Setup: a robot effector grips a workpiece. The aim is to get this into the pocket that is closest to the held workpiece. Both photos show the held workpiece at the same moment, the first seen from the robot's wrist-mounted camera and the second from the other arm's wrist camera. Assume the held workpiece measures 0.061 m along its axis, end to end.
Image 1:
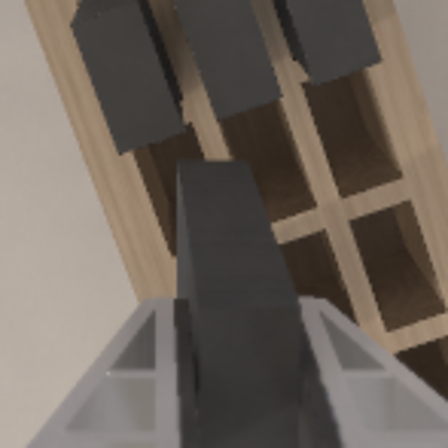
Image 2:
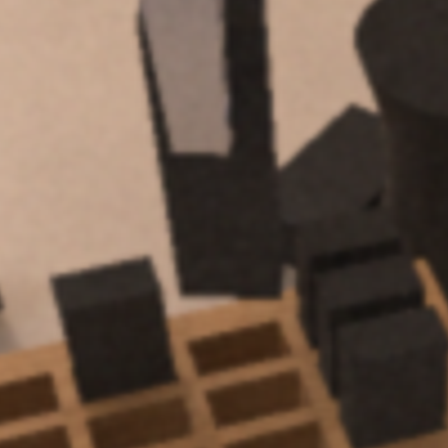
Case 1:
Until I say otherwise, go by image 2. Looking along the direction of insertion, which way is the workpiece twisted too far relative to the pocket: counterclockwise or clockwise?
clockwise

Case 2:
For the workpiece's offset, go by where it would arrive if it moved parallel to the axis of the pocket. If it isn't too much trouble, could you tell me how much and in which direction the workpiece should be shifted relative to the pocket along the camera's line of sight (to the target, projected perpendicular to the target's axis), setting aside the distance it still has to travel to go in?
4 mm away from the camera

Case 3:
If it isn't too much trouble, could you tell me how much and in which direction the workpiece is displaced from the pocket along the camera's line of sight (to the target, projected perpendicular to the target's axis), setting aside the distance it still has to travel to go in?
4 mm toward the camera
